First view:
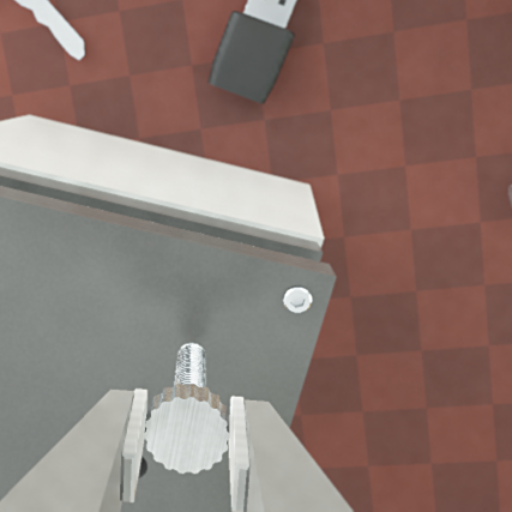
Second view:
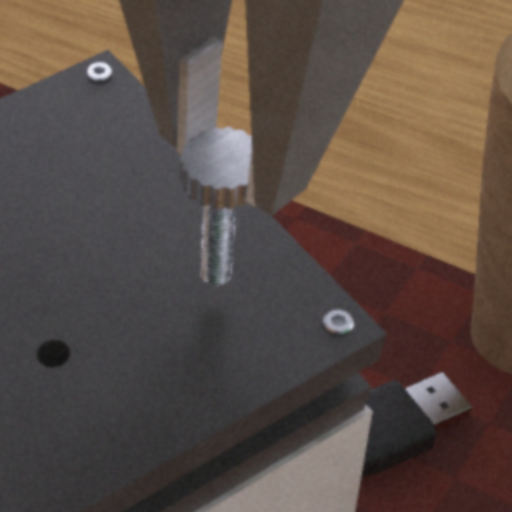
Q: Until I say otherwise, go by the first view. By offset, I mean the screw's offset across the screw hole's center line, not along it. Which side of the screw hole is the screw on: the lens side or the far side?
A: the lens side
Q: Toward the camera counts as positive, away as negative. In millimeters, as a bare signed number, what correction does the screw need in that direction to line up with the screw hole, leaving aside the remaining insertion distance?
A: -27.1
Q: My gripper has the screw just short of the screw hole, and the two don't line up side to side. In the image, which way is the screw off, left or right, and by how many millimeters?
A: Right, 7.9 mm
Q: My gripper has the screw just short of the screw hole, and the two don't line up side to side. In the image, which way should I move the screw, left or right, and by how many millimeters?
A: Left, 7.9 mm
